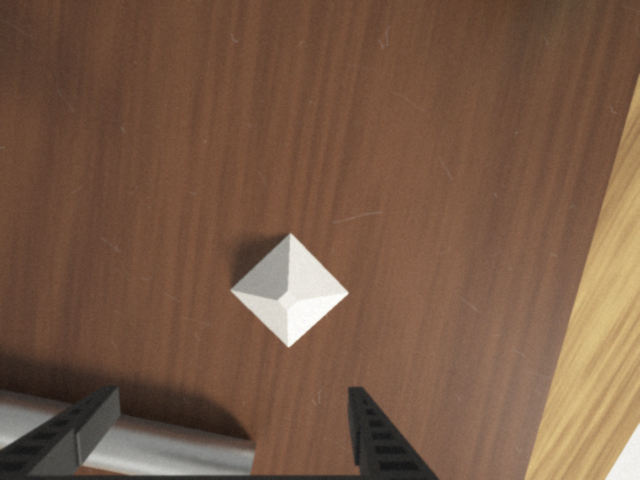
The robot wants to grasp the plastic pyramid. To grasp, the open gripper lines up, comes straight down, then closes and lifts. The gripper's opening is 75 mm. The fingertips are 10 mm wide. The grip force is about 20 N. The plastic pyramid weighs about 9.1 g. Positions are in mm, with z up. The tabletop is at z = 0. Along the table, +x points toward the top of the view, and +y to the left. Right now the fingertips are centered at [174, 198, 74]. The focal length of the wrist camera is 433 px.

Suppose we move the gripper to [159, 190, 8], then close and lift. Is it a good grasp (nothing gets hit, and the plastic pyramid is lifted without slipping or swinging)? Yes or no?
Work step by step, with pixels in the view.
Open fingertips: [199, 356] and [353, 357]
Their height above the table: 8 mm
Way in: clear.
Between the pads: nothing. They close 6 mm short of it.
Answer: No

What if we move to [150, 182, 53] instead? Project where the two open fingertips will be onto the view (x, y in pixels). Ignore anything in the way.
[190, 429] and [383, 429]

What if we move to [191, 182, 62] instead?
[178, 336] and [391, 337]
